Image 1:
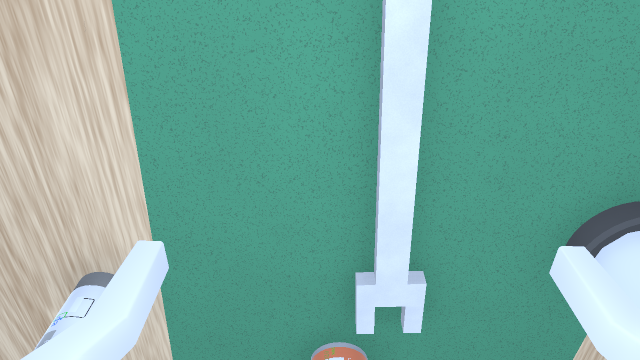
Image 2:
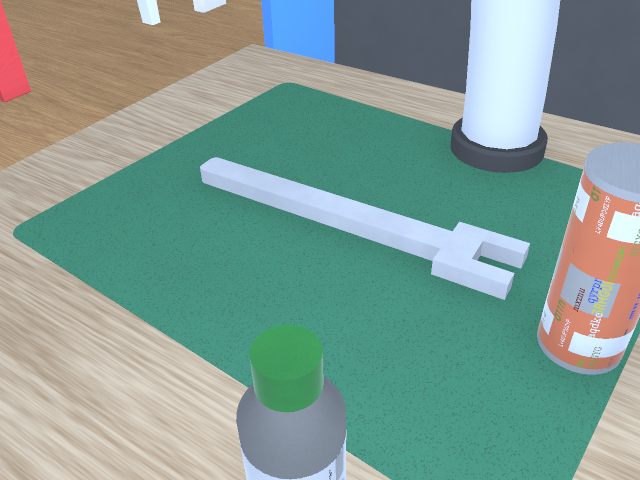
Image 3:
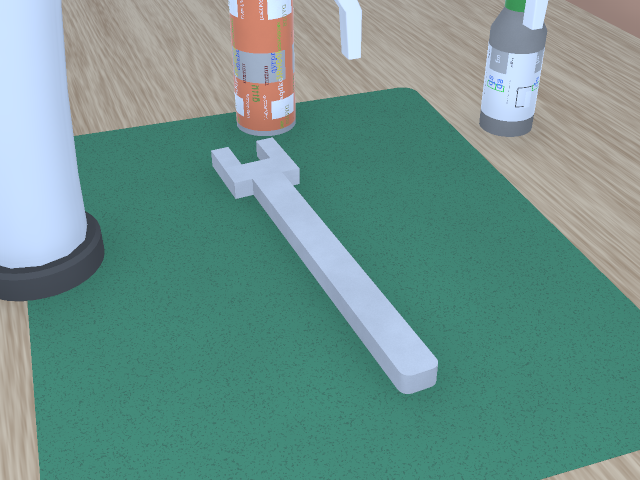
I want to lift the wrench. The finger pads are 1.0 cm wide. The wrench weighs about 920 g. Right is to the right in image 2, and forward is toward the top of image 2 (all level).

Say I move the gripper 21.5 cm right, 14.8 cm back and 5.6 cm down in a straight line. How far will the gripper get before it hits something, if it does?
All the way
